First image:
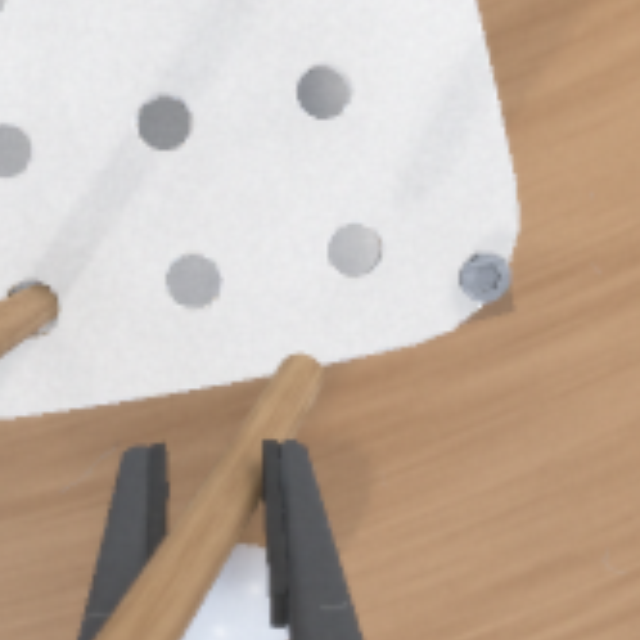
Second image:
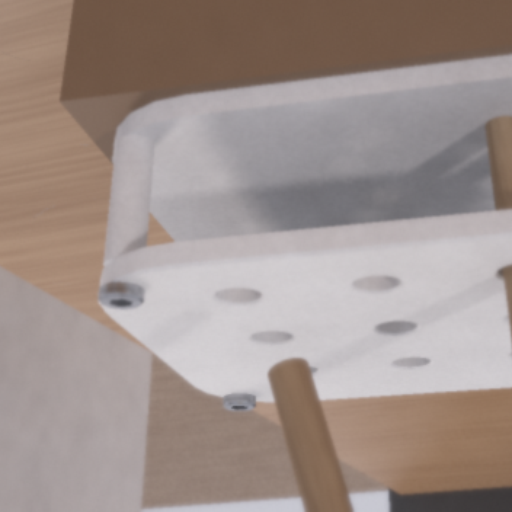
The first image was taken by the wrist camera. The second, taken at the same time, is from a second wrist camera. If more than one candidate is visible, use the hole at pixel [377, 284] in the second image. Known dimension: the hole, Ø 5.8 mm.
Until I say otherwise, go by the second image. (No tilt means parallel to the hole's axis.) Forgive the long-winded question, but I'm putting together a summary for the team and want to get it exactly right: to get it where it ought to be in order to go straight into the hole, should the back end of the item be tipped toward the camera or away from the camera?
Away
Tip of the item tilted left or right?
Left
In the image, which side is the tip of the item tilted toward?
Left
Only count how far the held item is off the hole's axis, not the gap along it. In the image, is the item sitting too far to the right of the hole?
No
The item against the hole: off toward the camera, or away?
toward the camera
